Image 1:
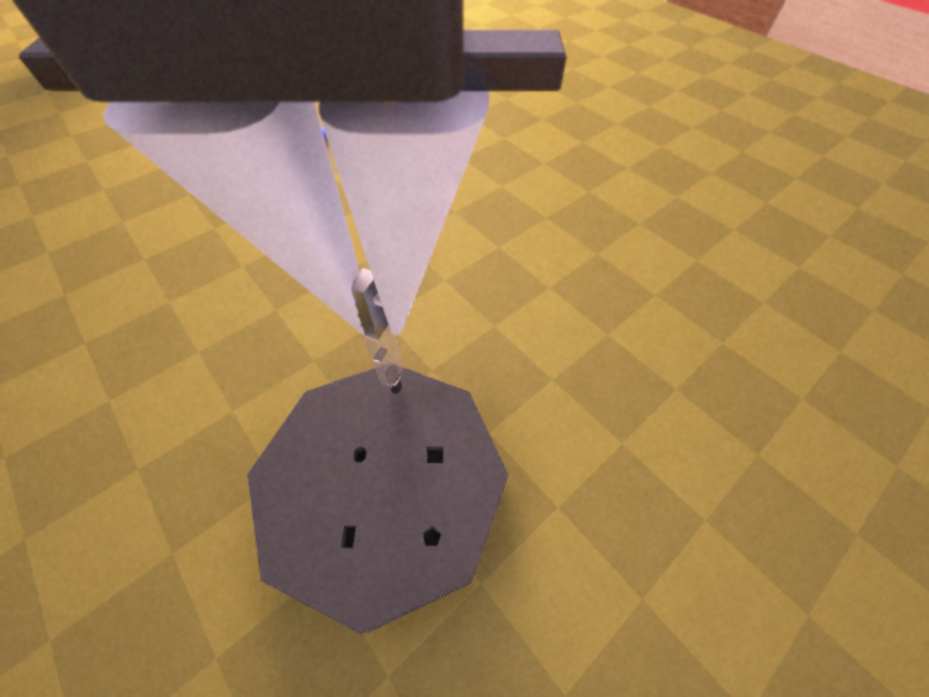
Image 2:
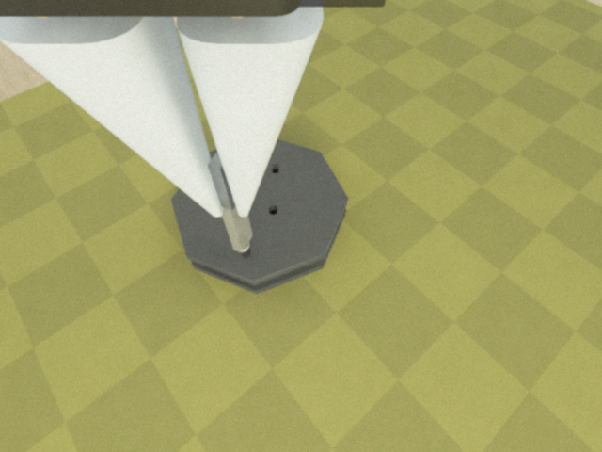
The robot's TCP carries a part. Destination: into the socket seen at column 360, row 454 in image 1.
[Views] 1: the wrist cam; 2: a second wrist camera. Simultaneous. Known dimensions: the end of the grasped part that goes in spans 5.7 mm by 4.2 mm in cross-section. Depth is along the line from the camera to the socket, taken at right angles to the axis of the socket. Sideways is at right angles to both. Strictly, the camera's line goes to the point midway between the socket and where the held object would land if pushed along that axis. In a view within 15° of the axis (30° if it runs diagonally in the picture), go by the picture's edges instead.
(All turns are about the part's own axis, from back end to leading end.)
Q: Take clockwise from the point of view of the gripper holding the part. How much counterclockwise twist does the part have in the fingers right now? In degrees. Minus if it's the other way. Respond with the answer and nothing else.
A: -24

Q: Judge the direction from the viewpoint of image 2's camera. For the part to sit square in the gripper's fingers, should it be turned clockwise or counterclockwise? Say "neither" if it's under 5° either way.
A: counterclockwise
